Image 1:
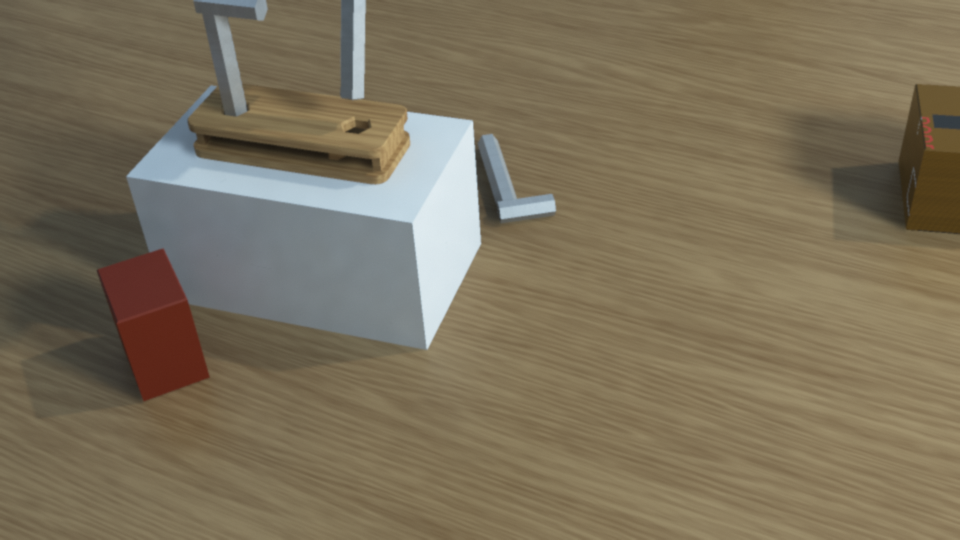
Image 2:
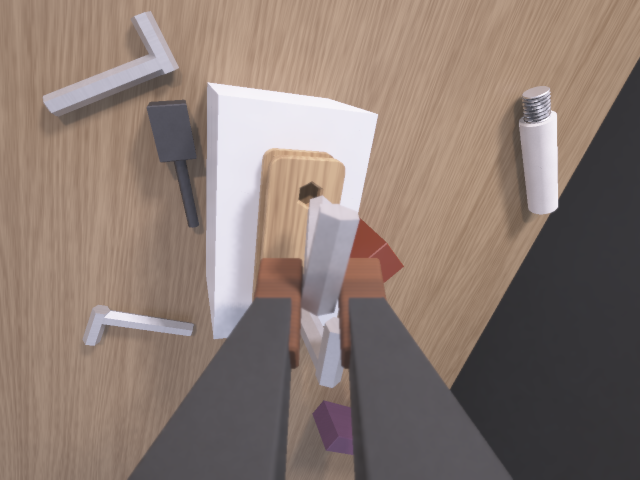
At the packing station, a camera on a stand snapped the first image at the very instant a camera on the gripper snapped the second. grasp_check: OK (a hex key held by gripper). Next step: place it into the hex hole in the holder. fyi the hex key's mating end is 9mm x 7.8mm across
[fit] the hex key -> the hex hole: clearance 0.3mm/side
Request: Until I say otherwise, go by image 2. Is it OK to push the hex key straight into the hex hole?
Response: Not yet. Tilt the hex key's tail end 19° right and 3° down in the image, pivoting on its leading end. Twist it 3° counterclockwise, as seen from its tail end. Then guide it straight in.
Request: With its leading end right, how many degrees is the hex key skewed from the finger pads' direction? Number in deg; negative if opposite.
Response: 0
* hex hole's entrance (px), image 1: [356, 125]
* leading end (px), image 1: [351, 97]
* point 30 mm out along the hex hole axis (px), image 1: [345, 48]
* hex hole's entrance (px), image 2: [310, 195]
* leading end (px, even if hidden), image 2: [319, 206]
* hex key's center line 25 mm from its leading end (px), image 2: [320, 236]
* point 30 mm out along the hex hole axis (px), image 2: [340, 228]
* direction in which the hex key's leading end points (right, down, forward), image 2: [-0.01, -0.43, 0.90]
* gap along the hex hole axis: 1.11 cm
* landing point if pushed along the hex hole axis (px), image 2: [310, 196]
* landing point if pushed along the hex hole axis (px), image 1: [355, 125]
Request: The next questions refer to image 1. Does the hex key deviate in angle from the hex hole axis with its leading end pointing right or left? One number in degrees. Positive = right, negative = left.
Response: -9
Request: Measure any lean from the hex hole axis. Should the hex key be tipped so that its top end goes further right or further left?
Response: left
